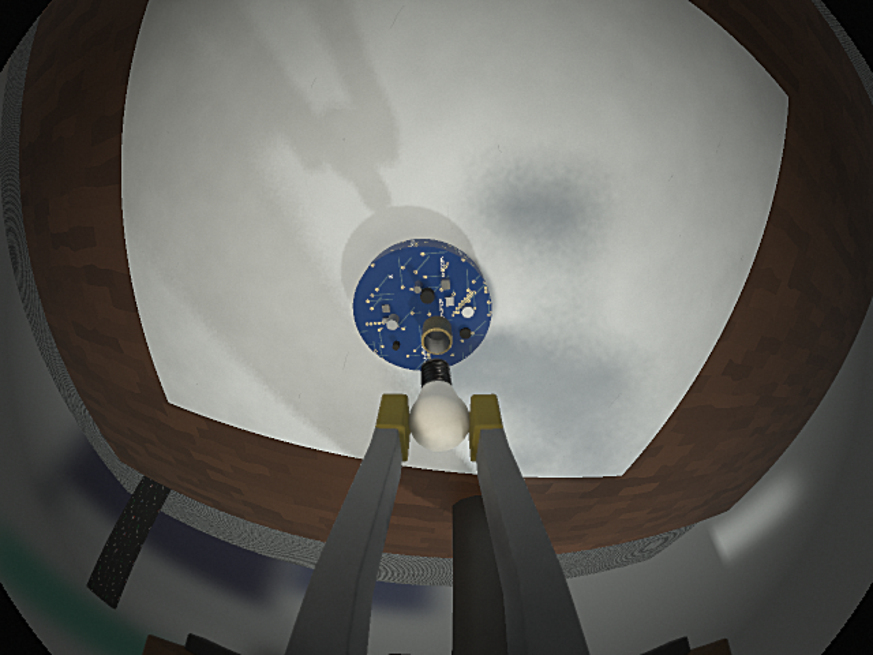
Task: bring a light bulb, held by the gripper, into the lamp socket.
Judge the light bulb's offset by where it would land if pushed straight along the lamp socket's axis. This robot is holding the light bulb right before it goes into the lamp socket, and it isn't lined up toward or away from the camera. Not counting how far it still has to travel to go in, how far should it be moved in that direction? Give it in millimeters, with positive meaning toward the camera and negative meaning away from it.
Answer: -3.8 mm
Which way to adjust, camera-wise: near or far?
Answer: Far.
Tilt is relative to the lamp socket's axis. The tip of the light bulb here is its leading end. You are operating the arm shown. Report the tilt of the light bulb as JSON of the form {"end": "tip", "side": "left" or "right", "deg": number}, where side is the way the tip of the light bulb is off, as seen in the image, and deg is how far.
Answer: {"end": "tip", "side": "left", "deg": 4.2}
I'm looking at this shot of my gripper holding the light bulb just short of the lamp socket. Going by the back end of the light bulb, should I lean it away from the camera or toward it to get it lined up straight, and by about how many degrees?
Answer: Toward the camera, 10.5°
